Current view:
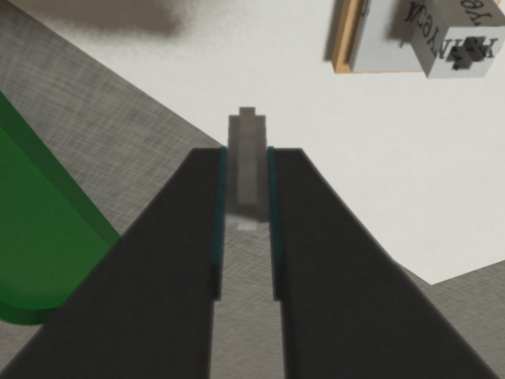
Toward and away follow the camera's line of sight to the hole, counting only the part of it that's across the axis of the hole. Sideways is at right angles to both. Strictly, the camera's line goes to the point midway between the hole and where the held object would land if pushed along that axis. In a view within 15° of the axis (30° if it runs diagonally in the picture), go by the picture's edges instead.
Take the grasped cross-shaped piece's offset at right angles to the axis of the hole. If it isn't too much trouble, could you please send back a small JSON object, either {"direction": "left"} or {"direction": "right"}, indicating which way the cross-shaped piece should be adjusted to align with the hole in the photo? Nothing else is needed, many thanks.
{"direction": "right"}

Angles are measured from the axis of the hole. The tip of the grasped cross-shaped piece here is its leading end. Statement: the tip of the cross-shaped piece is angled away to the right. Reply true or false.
true

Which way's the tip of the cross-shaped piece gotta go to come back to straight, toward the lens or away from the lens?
Toward

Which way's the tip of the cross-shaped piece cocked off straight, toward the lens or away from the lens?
Away

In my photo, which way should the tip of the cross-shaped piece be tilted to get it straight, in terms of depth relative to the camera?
Toward the camera
